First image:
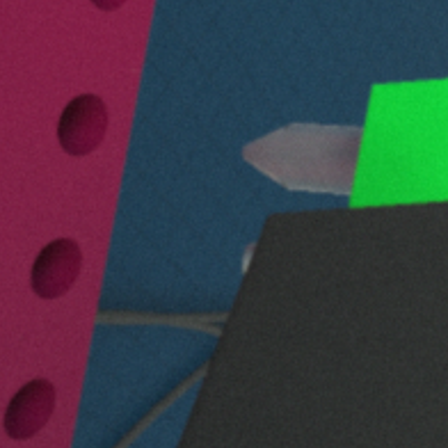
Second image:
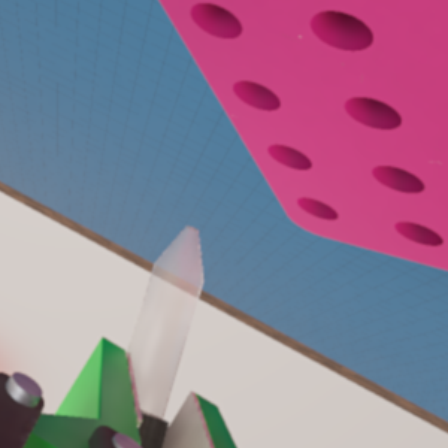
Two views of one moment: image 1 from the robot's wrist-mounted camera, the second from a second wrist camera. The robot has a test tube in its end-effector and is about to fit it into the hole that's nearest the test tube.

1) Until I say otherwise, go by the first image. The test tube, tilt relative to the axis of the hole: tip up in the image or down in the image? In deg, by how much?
down, 9 deg
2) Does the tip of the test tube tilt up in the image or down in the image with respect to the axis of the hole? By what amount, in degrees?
down, 9 deg
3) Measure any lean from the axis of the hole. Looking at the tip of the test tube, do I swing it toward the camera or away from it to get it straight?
Toward
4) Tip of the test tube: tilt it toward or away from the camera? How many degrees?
Toward, 5°
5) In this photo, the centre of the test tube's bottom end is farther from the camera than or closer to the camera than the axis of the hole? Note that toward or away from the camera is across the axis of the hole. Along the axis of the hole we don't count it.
farther
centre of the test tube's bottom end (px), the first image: x=248, y=152
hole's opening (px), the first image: x=83, y=124
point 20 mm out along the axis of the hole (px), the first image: x=180, y=152
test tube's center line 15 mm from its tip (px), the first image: x=328, y=158
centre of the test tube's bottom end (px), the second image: x=192, y=228
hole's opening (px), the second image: x=256, y=96
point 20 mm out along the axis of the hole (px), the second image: x=218, y=177
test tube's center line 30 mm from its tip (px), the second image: x=144, y=386
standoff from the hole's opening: 30.8 mm
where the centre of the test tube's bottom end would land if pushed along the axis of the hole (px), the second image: x=251, y=101
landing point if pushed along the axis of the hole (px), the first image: x=96, y=110
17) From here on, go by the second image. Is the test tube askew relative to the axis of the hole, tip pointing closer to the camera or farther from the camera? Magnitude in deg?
closer, 6 deg
